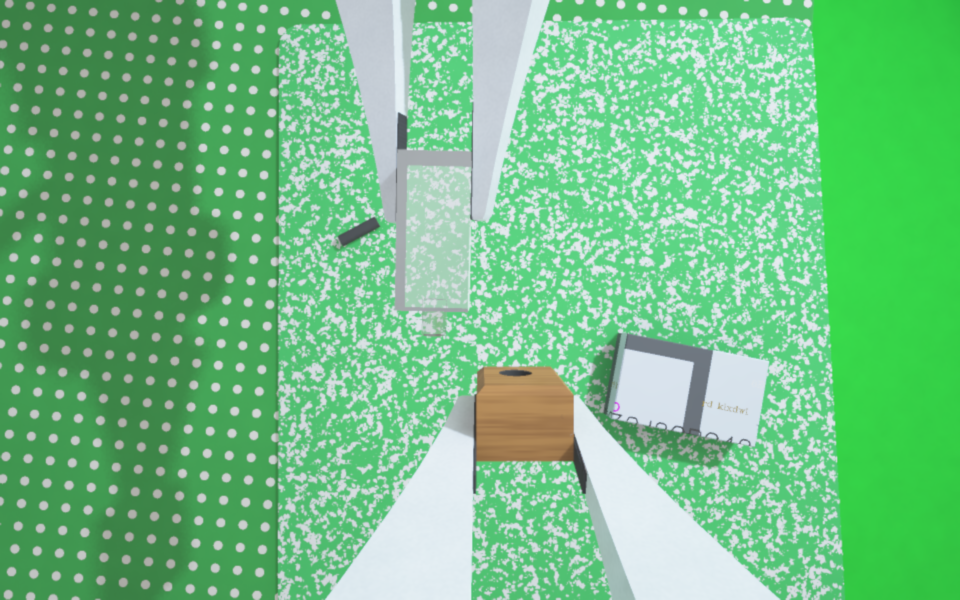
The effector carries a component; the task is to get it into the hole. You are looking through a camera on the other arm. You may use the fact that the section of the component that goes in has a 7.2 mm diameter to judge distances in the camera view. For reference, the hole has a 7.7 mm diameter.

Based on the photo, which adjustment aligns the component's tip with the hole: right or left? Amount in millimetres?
21.7 mm right
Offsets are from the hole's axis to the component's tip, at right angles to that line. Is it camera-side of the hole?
No.
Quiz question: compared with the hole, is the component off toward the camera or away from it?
Away from it
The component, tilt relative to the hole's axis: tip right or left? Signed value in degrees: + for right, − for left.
-1.4
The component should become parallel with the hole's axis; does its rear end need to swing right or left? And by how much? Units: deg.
1.4° left
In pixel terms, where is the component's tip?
(433, 335)
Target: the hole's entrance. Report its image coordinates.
(515, 372)
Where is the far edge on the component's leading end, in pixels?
(434, 333)
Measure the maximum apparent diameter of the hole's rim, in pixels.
32
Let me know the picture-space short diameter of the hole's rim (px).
6
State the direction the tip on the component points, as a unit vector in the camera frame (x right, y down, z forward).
[-0.02, 1.00, 0.04]
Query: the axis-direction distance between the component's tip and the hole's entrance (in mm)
6.1
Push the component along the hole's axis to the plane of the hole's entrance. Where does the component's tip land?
(433, 355)
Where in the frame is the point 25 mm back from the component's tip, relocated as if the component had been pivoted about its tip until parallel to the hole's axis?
(433, 249)
